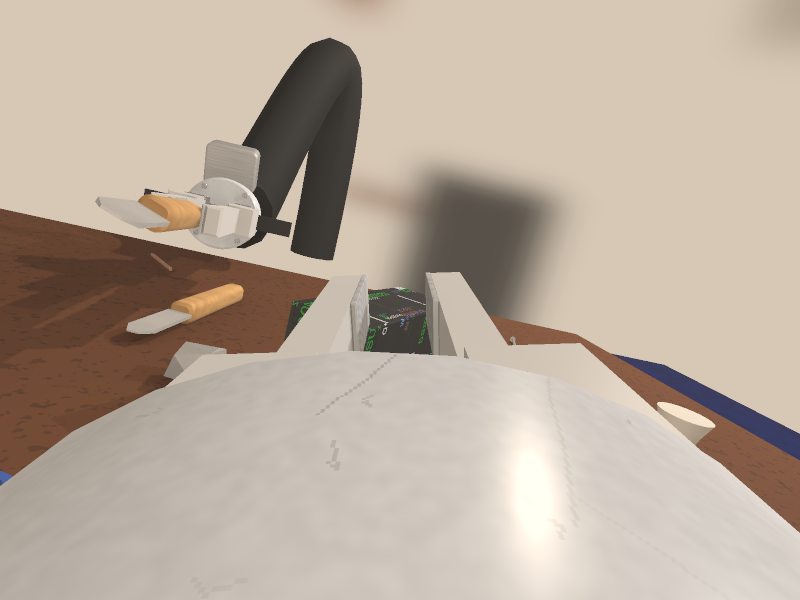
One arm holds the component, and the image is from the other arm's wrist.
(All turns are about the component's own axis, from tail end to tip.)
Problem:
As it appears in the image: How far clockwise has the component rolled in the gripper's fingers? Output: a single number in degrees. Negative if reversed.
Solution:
22.1

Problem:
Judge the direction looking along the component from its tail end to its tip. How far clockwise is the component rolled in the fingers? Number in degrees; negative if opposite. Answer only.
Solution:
-22.1

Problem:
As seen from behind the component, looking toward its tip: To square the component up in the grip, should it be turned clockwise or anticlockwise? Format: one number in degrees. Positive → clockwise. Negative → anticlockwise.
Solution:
22.1
